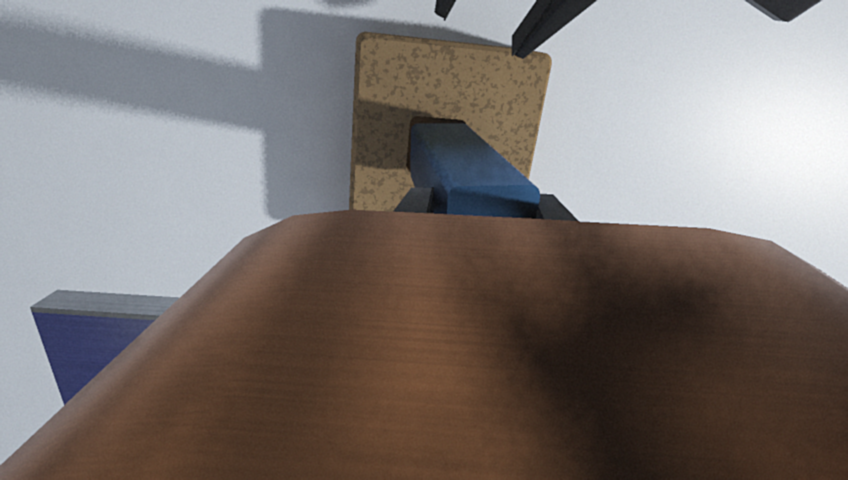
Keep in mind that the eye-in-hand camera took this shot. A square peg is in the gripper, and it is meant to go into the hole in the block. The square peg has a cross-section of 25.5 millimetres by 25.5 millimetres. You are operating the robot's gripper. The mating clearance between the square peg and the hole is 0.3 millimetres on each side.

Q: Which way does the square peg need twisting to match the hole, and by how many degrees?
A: Clockwise, 4.4°

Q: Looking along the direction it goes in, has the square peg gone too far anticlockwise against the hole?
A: Yes

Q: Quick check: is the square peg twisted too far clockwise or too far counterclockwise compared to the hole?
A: counterclockwise
